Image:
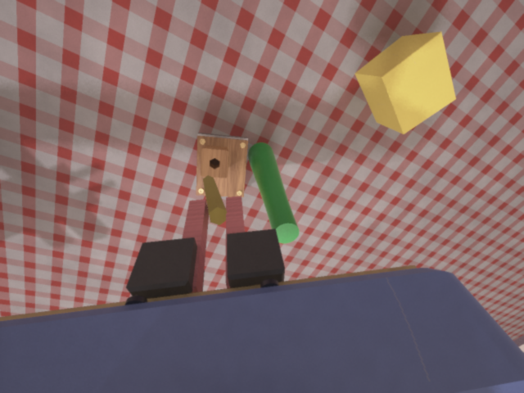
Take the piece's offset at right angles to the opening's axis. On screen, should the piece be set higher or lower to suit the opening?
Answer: higher
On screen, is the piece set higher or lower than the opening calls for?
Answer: lower
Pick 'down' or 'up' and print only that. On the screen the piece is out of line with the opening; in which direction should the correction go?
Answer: up
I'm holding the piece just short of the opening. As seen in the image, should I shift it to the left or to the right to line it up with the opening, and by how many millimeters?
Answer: To the right, 2.6 mm
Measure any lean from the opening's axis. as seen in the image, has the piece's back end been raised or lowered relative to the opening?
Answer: it's been lowered.
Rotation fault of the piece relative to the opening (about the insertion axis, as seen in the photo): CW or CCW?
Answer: CCW
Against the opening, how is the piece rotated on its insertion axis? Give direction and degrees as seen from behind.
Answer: Anticlockwise 9°
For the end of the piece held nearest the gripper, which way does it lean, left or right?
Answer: right
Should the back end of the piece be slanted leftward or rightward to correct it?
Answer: It should be slanted leftward.
